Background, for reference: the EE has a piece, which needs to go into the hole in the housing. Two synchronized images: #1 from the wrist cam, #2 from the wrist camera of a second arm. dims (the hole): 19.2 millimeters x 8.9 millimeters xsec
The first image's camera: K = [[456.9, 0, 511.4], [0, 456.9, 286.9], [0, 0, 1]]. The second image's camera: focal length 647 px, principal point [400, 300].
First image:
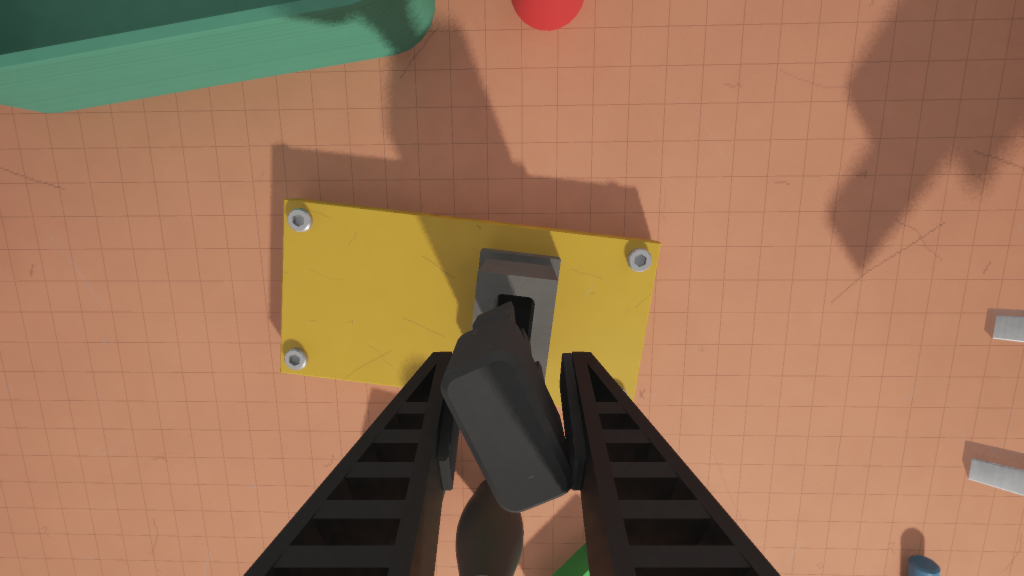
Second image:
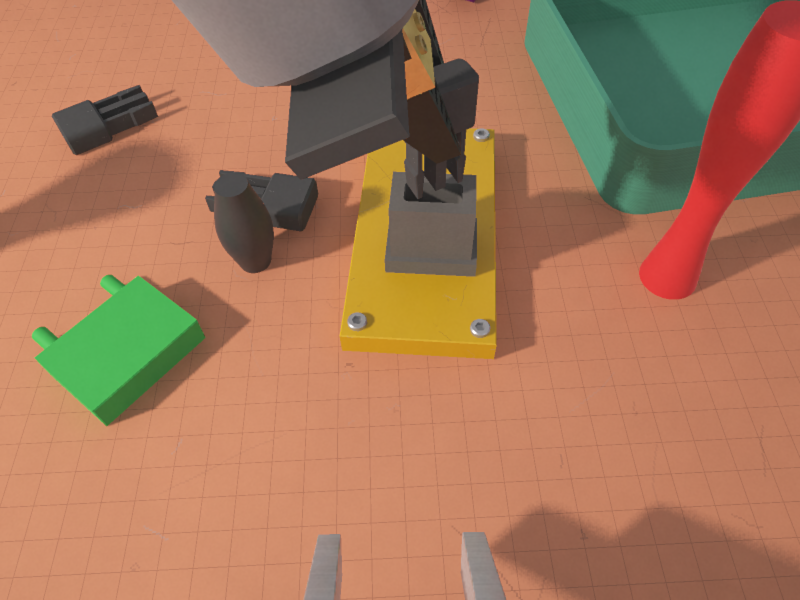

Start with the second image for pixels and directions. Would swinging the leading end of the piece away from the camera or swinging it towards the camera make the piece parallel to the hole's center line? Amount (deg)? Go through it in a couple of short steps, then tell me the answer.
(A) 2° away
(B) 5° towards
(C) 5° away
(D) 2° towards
If it were straight, the piece would be seen about 45° from end-on
It's seen about 43° from end-on
Its back end leans 45 - 43 = 2° towards the camera, so its leading end points away from the camera
So: D
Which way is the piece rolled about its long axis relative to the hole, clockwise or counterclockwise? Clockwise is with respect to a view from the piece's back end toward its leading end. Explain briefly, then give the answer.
Across its leading end, its midline runs from [411, 190] to [456, 173]
Matched to the hole, that would run from [409, 181] to [460, 183]
So it's rolled about 31° counterclockwise
So: counterclockwise
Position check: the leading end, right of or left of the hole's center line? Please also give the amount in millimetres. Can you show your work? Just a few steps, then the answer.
Leading end at [434, 182], hole at [433, 192]
Gap along the axis ≈ 4.7 mm
Pushed straight in, it lands at [434, 192]
Its miss has a component of 0.8 px right
Scale that way ≈ 3.05 px/mm
Offset = 0.8 / 3.05 = 0.3 mm
So: 0.3 mm right
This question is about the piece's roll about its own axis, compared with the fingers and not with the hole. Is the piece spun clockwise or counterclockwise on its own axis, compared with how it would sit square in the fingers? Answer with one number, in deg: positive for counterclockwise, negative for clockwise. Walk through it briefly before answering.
Across its leading end, its midline runs from [411, 190] to [456, 173]
Square in the fingers, that would run from [409, 183] to [459, 180]
So it's rolled about 24° counterclockwise
So: 24
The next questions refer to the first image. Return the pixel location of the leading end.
[509, 342]
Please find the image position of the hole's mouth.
[510, 337]
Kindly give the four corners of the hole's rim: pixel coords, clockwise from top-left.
[495, 293], [535, 297], [525, 379], [486, 374]
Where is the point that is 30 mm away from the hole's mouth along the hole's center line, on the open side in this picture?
[503, 390]
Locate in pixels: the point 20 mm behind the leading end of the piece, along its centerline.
[509, 377]
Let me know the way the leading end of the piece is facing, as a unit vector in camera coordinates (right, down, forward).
[0.00, -0.19, 0.98]
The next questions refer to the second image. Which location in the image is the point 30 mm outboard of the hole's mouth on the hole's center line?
[435, 118]
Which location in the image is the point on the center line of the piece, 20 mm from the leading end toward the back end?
[435, 134]
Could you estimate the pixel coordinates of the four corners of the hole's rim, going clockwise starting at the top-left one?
[405, 181], [463, 183], [462, 203], [403, 201]
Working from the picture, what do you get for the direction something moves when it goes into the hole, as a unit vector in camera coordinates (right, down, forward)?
[0.02, 0.58, 0.82]
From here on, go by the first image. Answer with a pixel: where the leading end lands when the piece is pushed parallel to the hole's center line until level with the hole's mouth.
[510, 335]
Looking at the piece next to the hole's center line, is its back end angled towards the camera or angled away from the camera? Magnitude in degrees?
0°
